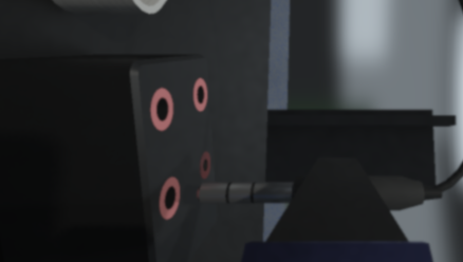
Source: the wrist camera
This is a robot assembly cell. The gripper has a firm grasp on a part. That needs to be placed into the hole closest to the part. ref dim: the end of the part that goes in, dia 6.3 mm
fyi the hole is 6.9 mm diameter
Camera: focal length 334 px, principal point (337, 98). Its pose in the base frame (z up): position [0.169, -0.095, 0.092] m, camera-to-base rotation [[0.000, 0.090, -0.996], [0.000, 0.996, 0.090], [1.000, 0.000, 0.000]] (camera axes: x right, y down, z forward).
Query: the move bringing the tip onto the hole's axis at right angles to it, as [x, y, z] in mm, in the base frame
[3.5, 0.2, 0.0]

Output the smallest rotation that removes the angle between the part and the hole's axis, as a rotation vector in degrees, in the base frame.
[0, 0, 0]

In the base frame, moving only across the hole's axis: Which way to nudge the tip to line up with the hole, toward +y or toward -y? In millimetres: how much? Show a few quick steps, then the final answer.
Move toward the bottom of the picture ≈ 1.4 mm, along [0.37, 0.93, 0.00]
Move further from the camera ≈ -3.2 mm, along [-0.93, 0.37, 0.00]
y: 1.4 × 0.93 + -3.2 × 0.37 = 0.1 mm
=> +y, 0.1 mm

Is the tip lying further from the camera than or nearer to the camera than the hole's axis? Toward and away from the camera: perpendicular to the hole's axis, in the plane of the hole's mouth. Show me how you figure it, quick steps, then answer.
Tip at (200, 192), hole at (170, 197)
Gap along the axis ≈ 7.6 mm
Pushed straight in, it lands at (175, 192)
Its miss has a component of 4.9 px further from the camera
Scale that way ≈ 1.53 px/mm
Offset = 4.9 / 1.53 = 3.2 mm
=> Further

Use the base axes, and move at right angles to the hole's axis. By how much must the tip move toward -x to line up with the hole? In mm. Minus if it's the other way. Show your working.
Move toward the bottom of the picture ≈ 1.4 mm, along [0.37, 0.93, 0.00]
Move further from the camera ≈ -3.2 mm, along [-0.93, 0.37, 0.00]
x: 1.4 × 0.37 + -3.2 × -0.93 = 3.5 mm
=> -3.5

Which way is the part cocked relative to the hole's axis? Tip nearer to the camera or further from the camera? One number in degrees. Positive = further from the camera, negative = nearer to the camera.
0

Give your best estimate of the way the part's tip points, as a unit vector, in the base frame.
[0.00, 0.00, -1.00]

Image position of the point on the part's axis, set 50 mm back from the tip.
(359, 192)

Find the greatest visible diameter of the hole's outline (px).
24 px

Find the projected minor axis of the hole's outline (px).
11 px

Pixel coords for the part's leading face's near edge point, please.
(197, 192)

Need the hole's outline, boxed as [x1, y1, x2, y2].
[164, 186, 175, 209]

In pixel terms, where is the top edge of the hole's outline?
(171, 186)

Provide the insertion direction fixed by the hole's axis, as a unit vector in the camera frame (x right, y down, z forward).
[-1.00, 0.00, 0.00]

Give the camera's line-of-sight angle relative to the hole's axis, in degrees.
64 degrees

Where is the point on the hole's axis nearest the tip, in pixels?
(195, 197)

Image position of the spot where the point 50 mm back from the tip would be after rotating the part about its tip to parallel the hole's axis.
(359, 192)

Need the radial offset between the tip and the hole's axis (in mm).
3.5 mm
